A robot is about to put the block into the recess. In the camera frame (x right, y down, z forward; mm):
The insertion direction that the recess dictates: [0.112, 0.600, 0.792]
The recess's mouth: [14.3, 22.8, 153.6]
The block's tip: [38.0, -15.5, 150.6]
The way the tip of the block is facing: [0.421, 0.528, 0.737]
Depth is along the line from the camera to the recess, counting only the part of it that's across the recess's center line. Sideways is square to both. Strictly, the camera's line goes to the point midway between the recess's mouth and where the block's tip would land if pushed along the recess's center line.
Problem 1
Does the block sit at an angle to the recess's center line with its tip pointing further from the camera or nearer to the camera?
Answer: Further
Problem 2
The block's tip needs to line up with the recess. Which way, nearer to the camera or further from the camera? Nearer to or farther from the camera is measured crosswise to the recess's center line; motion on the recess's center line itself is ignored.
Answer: Nearer
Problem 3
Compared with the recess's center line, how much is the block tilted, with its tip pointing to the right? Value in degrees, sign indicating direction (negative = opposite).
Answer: 18
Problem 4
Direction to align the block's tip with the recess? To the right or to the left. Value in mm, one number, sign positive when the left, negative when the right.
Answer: 22.2
